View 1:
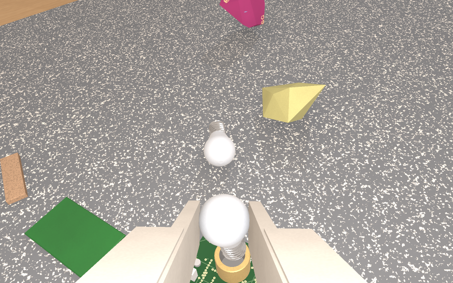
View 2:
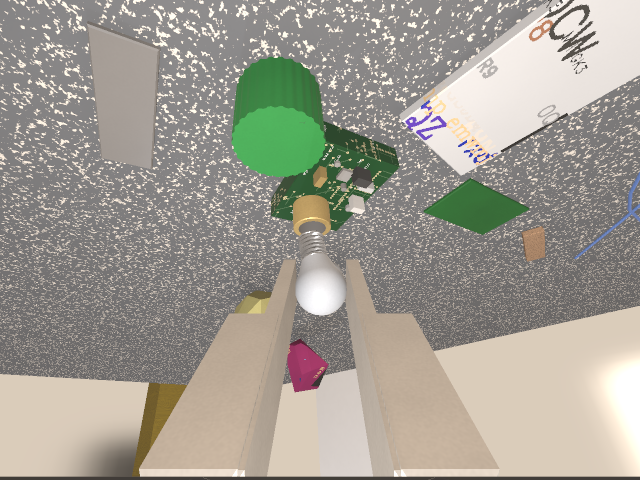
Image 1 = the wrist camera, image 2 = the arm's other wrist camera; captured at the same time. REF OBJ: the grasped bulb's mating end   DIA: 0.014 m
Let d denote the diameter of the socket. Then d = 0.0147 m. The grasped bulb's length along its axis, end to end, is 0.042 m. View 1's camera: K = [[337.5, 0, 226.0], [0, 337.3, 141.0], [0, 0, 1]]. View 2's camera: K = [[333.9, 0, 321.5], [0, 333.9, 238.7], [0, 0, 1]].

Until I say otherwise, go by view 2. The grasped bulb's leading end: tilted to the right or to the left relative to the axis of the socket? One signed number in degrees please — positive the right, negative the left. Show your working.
Leading end at [310, 237]
30 mm back along its center line: [321, 288]
If it were straight, that would be at [313, 289]
The difference has a component of 7.8 px to the right
At about 2.06 px/mm, that's 7.8 / 2.06 = 3.8 mm
Its rear end leans asin(3.8 / 30) = 7° that way, so its leading end points to the left
Final answer: -7

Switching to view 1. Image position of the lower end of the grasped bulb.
[234, 249]

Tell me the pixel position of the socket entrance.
[232, 254]

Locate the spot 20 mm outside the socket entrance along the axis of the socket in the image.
[230, 236]

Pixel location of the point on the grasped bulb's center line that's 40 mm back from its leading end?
[220, 208]

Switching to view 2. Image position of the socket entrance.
[312, 228]

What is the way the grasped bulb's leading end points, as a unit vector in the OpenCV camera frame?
[-0.19, -0.85, 0.50]

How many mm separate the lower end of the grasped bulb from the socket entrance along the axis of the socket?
4.7 mm

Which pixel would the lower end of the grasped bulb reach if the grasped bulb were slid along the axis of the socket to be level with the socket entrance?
[309, 229]

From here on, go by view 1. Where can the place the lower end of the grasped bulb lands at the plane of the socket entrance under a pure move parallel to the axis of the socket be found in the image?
[234, 253]
